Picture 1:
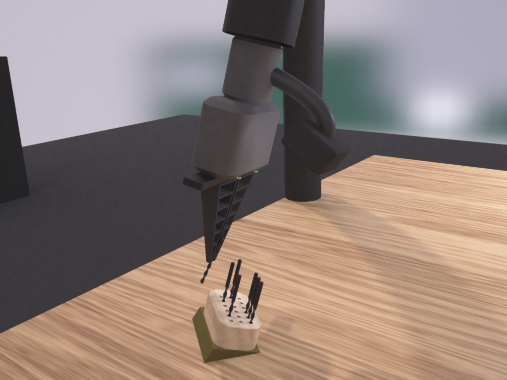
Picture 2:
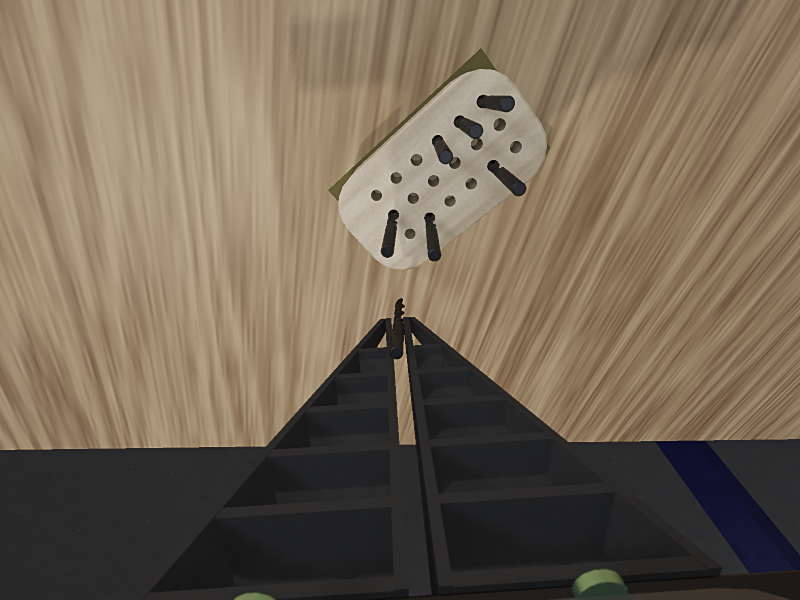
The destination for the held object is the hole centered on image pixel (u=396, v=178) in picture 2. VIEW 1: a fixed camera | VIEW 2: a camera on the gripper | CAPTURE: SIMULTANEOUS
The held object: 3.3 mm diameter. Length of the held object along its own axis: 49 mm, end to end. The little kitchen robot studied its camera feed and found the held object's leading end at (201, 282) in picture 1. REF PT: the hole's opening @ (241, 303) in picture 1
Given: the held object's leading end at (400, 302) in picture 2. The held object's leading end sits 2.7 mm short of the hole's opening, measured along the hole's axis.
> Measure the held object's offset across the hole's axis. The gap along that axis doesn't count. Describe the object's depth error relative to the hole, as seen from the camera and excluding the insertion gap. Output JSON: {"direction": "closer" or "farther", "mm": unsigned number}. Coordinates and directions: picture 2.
{"direction": "farther", "mm": 41.4}
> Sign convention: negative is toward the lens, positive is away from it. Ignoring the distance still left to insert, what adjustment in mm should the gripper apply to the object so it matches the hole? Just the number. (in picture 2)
-41.4
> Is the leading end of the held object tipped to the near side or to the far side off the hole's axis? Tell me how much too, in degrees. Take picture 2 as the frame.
far side, 11°
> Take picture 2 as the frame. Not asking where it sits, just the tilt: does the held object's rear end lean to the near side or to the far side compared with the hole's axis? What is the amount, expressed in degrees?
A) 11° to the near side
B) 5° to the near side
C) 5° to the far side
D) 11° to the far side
A
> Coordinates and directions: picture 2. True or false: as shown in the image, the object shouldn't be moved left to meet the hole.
False
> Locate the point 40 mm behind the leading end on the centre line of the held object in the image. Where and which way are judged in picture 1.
(218, 245)
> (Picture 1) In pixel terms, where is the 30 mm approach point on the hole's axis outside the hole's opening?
(249, 271)
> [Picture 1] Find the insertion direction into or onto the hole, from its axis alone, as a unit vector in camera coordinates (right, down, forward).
[-0.24, 0.95, 0.22]
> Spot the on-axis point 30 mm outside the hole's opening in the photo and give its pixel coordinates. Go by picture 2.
(391, 198)
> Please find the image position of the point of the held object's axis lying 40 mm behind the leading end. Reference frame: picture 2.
(397, 341)
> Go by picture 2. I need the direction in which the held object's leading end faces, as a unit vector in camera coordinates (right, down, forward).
[0.03, -0.23, 0.97]
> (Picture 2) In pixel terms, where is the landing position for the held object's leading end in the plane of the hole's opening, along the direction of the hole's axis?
(400, 299)
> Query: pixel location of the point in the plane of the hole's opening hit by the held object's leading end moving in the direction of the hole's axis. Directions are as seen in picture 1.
(200, 285)
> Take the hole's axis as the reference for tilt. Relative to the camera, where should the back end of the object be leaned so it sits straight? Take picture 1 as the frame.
Away from the camera
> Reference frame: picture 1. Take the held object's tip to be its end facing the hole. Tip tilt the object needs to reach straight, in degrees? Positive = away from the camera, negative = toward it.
-5°
